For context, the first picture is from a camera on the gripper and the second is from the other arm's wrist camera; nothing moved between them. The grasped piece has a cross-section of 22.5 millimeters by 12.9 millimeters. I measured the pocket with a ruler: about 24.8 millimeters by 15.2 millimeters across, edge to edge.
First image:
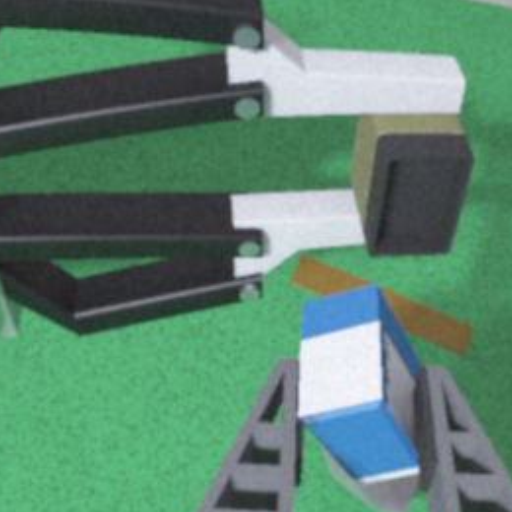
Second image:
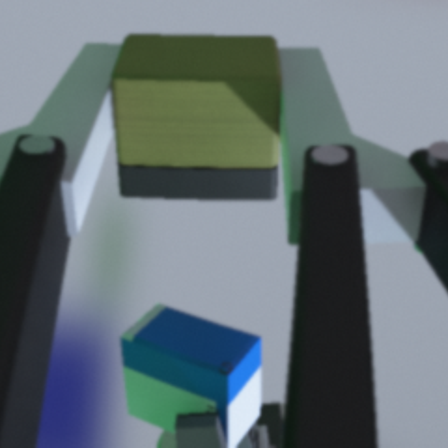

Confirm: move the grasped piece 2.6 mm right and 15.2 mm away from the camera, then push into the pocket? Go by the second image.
Not yet. Tilt the grasped piece's tail end 8° away from the camera, pivoting on its leading end. Turn it 28° clockwise, as seen from its tail end. Then make that move, and guide it straight in.
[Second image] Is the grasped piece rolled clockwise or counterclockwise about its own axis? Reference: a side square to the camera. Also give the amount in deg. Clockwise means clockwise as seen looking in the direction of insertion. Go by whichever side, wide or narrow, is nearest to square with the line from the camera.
Counterclockwise, 32°
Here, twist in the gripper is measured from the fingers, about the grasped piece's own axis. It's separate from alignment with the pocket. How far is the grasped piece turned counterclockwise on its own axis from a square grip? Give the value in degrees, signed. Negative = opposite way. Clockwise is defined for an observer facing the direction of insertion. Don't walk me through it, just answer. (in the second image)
+28
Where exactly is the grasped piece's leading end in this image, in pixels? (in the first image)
(364, 329)
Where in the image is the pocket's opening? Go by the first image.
(419, 208)
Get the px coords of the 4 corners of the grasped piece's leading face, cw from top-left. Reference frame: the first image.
(309, 301), (373, 284), (414, 355), (355, 369)
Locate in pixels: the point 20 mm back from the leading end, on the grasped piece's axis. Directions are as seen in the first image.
(366, 429)
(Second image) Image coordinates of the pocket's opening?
(199, 171)
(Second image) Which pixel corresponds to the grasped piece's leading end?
(190, 334)
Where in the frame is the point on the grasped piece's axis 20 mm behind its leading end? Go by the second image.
(193, 406)
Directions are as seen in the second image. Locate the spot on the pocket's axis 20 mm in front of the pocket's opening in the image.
(201, 253)
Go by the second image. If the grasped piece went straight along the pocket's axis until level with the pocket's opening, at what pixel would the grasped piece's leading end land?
(185, 223)
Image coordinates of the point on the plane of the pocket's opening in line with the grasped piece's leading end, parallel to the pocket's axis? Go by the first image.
(340, 216)
